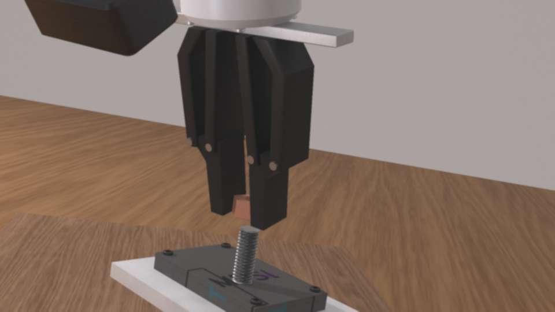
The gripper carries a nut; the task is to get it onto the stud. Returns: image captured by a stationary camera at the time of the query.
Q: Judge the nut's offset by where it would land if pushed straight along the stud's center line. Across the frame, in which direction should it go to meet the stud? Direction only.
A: right
